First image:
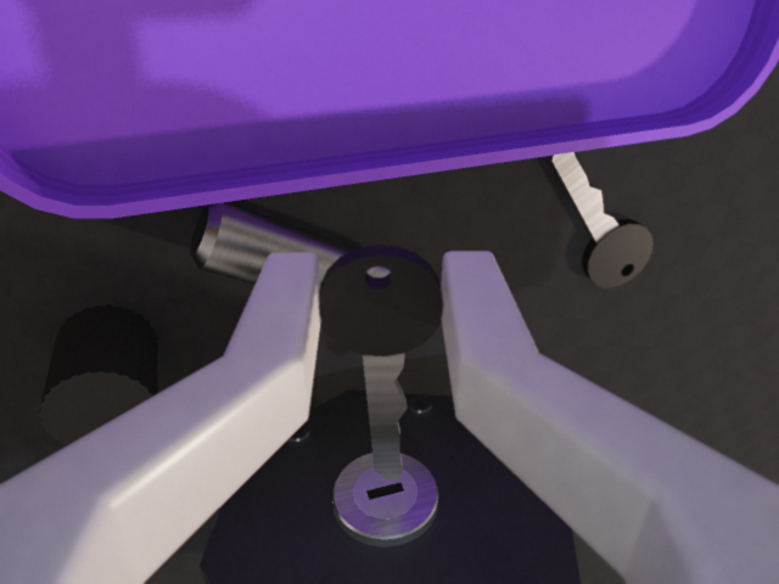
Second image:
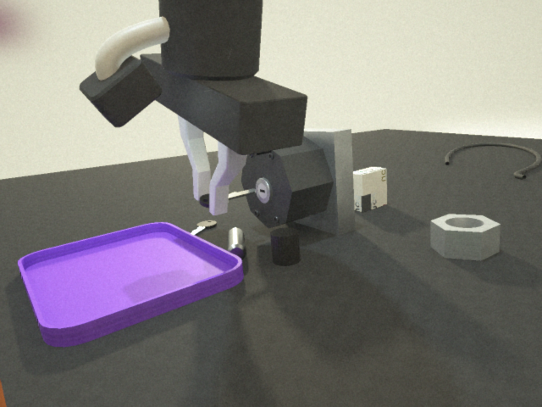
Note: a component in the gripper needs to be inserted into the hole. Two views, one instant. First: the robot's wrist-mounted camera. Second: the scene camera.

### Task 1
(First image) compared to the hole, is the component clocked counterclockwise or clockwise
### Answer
clockwise

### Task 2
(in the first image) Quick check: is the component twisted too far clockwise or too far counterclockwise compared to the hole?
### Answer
clockwise

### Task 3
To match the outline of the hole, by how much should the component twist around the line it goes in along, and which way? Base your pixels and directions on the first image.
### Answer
Anticlockwise, 16.0°.

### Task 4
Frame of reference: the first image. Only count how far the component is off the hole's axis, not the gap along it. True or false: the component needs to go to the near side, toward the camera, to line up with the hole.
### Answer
False

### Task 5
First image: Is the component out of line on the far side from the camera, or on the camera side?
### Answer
On the camera side, 1.4 mm.

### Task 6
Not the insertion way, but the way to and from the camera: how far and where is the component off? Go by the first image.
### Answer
1.4 mm too close to the camera

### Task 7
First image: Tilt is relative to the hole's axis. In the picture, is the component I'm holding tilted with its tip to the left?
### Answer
No

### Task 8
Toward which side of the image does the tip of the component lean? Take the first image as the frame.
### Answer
Right

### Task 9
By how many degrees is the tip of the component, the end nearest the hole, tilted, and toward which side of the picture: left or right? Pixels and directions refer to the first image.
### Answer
2.5° to the right

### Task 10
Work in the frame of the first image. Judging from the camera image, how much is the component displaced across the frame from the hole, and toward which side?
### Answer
1.7 mm toward the right

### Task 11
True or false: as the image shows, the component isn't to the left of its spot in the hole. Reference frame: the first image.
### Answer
True
